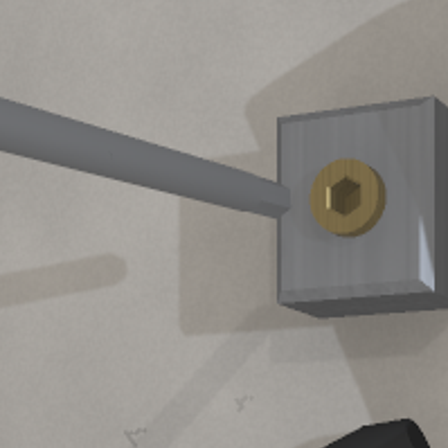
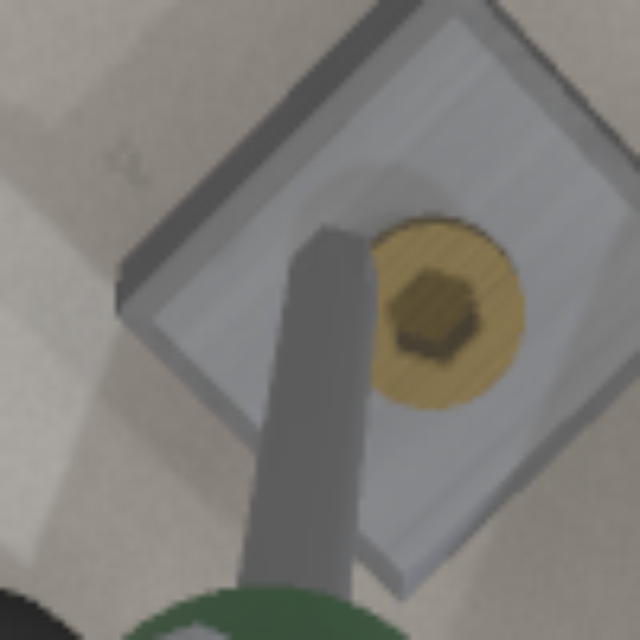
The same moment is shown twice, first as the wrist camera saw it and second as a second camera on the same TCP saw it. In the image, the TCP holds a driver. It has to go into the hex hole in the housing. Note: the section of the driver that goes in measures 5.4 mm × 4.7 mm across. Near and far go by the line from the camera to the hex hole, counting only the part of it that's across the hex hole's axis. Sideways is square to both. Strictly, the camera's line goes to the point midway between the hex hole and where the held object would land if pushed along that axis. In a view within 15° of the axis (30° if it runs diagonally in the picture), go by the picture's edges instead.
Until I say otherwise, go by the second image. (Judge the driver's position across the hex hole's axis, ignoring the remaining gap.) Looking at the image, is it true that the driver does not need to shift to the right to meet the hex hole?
No
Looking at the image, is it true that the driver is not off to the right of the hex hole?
Yes
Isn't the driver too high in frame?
Yes
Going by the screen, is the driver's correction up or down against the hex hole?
The correction is down on the screen.
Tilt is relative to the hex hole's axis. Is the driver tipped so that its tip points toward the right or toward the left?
Its tip points toward the right.
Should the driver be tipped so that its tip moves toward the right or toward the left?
Its tip should move toward the left.
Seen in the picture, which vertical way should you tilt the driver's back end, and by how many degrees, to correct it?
Up, 4°
